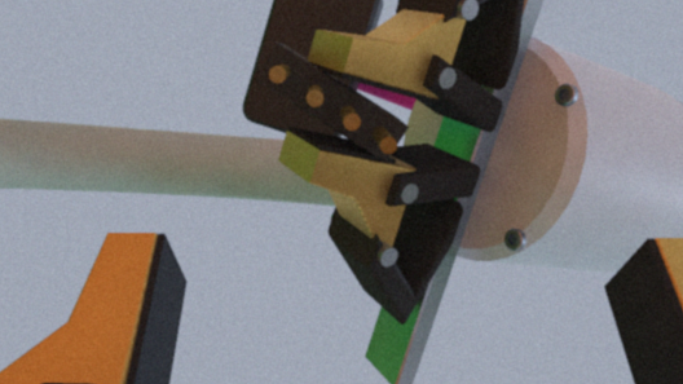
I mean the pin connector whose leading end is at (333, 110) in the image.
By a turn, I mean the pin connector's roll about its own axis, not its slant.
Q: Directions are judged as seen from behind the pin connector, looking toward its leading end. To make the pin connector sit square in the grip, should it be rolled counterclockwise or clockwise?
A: clockwise
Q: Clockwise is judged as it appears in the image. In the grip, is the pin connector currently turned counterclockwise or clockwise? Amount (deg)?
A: 16° clockwise
